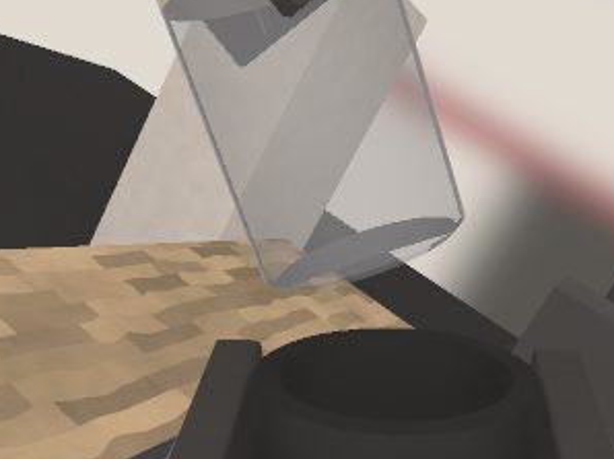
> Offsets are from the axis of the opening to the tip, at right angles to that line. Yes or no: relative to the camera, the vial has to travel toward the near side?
Yes

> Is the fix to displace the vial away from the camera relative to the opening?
No

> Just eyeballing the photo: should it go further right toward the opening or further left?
It should go further right.

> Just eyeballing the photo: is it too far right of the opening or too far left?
It's too far left.

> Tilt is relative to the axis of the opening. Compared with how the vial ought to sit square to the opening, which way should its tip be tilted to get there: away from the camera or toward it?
Toward it

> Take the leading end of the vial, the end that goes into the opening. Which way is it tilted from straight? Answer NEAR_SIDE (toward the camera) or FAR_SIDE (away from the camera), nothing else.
FAR_SIDE

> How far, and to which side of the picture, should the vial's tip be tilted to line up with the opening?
18.6° to the left

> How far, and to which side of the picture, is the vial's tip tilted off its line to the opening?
18.6° to the right

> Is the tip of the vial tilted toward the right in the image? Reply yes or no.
yes
